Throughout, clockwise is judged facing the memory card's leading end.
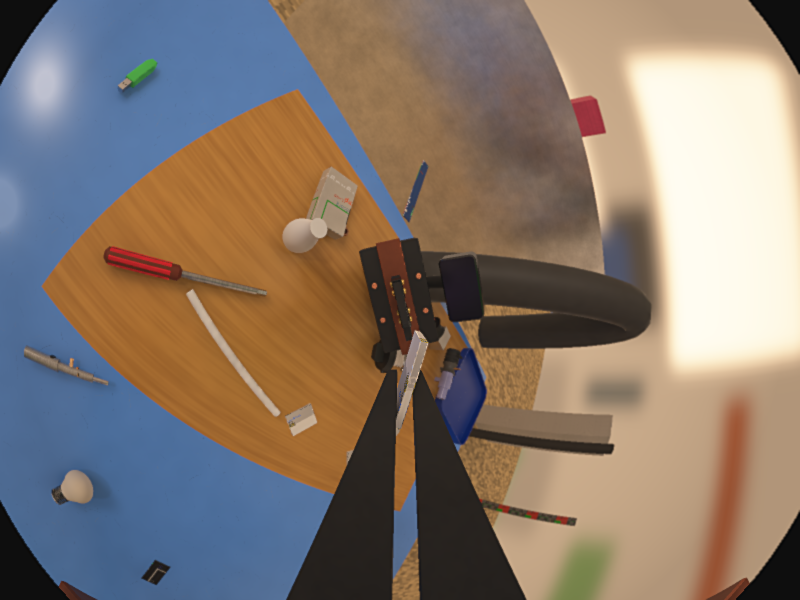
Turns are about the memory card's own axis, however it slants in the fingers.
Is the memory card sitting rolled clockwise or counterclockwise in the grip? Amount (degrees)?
counterclockwise, 16°

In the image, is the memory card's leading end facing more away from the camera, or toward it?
away
